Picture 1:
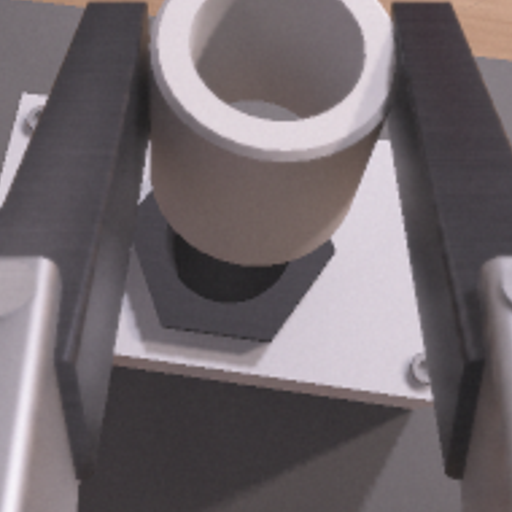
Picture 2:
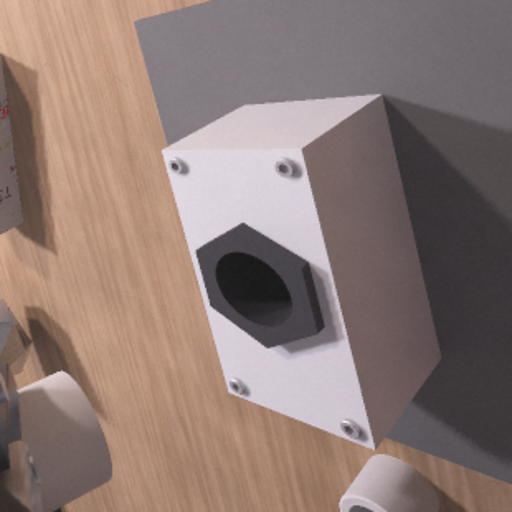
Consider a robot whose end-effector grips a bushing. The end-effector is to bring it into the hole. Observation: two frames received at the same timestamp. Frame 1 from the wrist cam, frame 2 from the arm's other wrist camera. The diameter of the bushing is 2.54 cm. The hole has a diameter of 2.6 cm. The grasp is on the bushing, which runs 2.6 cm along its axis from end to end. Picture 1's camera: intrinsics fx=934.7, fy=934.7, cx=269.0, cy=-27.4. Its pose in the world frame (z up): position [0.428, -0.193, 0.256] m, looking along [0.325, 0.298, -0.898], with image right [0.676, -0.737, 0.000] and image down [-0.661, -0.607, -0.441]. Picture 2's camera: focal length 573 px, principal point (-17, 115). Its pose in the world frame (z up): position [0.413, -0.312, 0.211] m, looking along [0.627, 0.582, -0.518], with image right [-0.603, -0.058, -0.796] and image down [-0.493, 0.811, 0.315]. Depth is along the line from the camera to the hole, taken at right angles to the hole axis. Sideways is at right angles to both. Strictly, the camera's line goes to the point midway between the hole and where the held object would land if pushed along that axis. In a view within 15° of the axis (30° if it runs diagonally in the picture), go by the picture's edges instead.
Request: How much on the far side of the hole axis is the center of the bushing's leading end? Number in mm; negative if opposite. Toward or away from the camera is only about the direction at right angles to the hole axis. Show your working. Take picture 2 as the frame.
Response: Leading end at (81, 424), hole at (251, 289)
Gap along the axis ≈ 80.6 mm
Pushed straight in, it lands at (262, 272)
Its miss has a component of 19.4 px closer to the camera
Scale that way ≈ 2.23 px/mm
Offset = 19.4 / 2.23 = 8.7 mm
Answer: -8.7
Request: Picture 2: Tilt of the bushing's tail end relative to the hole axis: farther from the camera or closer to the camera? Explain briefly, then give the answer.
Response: If it were straight, the bushing would be seen about 65° from end-on
It's seen about 73° from end-on
Its tail end leans 73 - 65 = 8° farther from the camera, so its leading end points closer to the camera
Answer: farther
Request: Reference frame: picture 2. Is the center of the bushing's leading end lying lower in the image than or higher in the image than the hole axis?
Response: higher
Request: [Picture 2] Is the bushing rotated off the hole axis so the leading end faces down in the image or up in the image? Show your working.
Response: Leading end at (81, 424)
10 mm back along its center line: (45, 442)
If it were straight, that would be at (51, 450)
The difference has a component of 9.8 px up in the image
At about 4.82 px/mm, that's 9.8 / 4.82 = 2.0 mm
Its tail end leans asin(2.0 / 10) = 12° that way, so its leading end points down in the image
Answer: down
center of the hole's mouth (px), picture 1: (230, 235)
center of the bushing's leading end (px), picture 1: (254, 164)
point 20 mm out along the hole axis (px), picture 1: (225, 214)
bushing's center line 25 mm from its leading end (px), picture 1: (276, 49)
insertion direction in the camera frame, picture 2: [0.80, -0.31, 0.52]
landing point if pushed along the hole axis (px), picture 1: (260, 268)
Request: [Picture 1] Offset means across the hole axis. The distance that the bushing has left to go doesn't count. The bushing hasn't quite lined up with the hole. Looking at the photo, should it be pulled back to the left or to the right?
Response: It should be pulled back to the left.
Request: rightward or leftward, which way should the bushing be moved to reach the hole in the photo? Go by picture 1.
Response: leftward
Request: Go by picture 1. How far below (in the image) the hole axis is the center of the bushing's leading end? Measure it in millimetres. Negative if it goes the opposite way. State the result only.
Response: 6.4
